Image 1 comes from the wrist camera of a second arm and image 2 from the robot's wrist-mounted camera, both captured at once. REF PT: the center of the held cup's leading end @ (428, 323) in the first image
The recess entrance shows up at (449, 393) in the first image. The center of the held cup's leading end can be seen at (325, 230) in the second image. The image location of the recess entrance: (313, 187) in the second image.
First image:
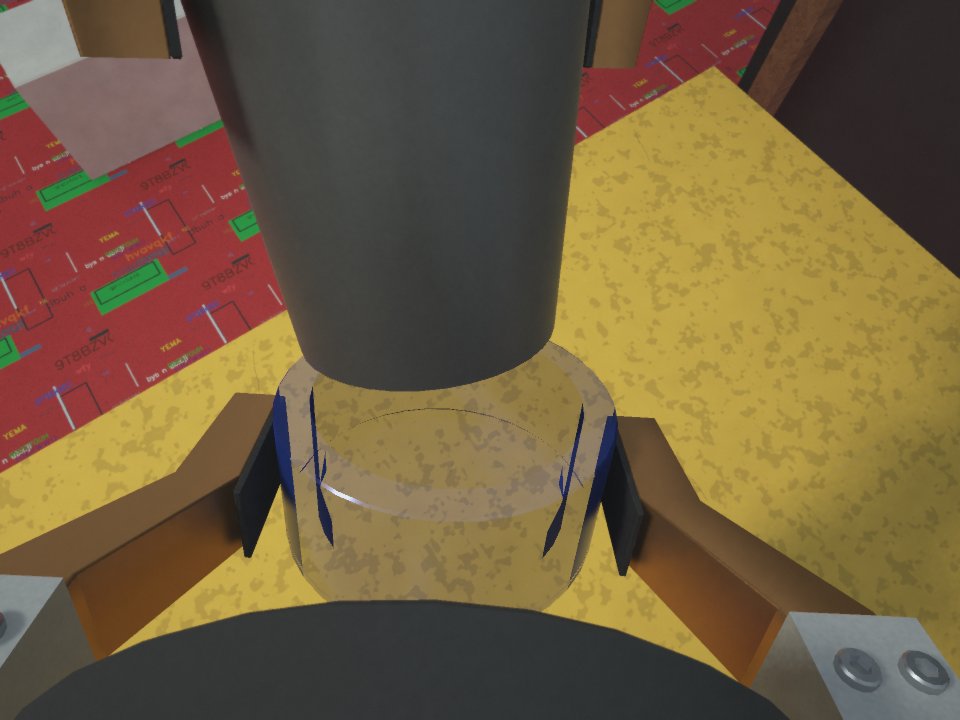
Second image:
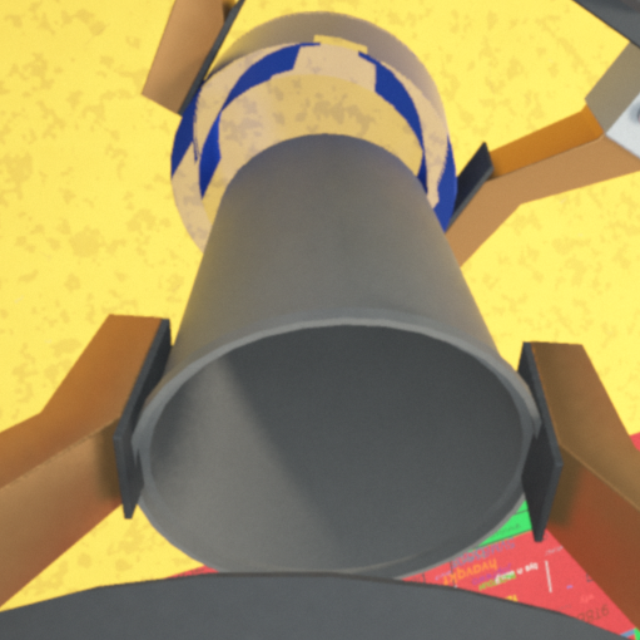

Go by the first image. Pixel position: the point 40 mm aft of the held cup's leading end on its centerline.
(400, 69)
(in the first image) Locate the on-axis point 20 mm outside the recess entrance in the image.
(455, 296)
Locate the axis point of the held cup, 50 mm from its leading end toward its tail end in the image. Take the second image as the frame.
(336, 413)
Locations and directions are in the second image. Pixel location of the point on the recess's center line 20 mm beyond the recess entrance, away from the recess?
(305, 231)
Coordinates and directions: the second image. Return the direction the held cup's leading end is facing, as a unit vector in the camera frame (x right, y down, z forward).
[-0.08, -0.60, 0.79]
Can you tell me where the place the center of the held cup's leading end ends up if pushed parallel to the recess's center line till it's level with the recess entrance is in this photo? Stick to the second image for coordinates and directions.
(329, 200)
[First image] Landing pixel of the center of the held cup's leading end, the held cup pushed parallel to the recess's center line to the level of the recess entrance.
(425, 390)
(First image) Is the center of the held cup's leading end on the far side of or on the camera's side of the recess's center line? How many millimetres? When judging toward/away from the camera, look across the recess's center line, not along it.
Far side, 1 mm
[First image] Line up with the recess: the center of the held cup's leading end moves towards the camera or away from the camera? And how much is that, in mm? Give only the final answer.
Towards, 1 mm
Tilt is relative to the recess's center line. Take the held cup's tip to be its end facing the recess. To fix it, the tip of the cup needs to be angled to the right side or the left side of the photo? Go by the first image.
It needs to be angled to the left side.
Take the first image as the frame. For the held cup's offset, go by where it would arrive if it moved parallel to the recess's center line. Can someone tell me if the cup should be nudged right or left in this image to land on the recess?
It should be nudged right.
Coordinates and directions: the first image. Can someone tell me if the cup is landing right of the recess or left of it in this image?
It's landing left of it.
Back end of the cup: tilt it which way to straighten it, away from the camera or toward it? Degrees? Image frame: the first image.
Toward the camera, 2°
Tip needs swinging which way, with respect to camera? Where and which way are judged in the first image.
Away from the camera.
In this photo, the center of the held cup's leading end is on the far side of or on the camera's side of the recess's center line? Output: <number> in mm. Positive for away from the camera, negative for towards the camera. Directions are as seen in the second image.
2
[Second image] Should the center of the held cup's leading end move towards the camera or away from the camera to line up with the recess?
Towards
